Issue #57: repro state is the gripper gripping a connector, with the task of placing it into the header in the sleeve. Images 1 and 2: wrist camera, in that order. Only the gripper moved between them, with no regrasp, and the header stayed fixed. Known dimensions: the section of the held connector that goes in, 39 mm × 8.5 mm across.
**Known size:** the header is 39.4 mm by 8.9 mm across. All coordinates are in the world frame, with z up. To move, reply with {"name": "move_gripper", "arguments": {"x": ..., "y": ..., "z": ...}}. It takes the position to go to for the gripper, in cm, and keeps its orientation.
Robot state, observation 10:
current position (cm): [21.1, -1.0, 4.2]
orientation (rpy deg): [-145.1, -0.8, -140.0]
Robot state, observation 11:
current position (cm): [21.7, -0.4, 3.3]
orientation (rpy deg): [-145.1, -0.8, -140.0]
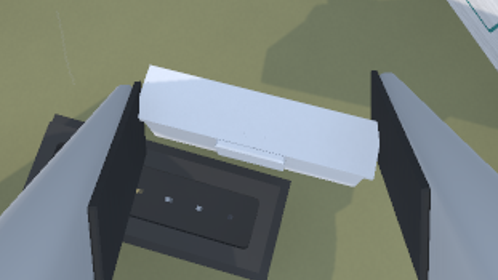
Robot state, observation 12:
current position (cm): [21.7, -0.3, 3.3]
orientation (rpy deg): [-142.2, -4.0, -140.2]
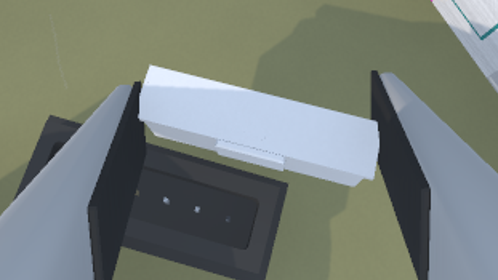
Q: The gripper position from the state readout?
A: [21.7, -0.3, 3.3]

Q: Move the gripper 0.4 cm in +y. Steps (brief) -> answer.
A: Now at [21.7, -0.3, 3.3]
Move by [0.0, 0.4, 0.0]
x: 21.7 + 0.0 = 21.7
y: -0.3 + 0.4 = 0.1
z: 3.3 + 0.0 = 3.3
=> {"name": "move_gripper", "arguments": {"x": 21.7, "y": 0.1, "z": 3.3}}
